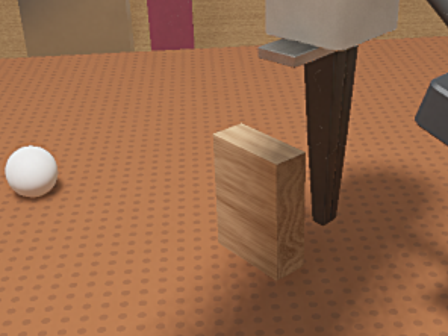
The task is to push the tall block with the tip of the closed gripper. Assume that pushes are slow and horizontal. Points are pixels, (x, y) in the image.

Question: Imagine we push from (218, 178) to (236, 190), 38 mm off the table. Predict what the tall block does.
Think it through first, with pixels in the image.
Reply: In the image, it goes mostly right.
The center of mass is at (258, 200).
The push's line passes through the center of mass.
Pushing right, through the center of mass, slides it with almost no turn.
Answer: It slides along with almost no turn.
